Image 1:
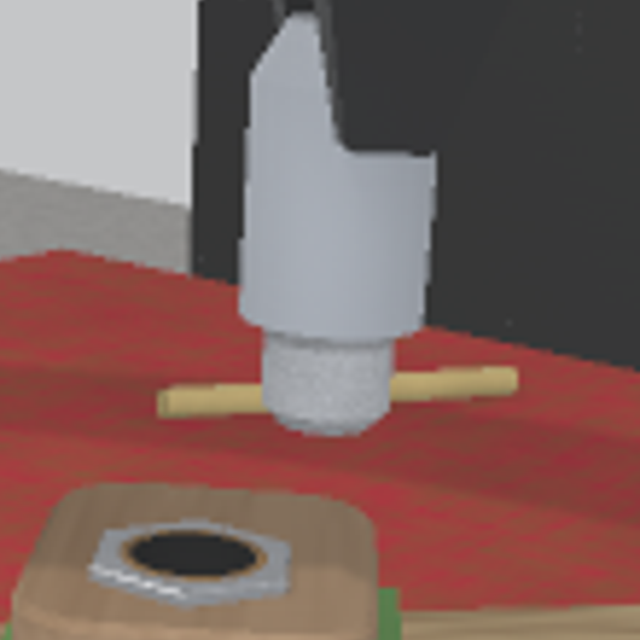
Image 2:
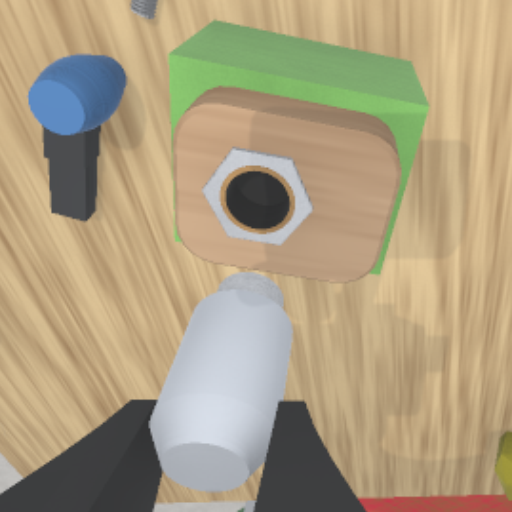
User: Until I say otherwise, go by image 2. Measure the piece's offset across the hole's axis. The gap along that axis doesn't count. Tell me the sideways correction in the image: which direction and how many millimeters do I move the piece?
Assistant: Left, 5 mm

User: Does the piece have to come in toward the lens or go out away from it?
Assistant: in
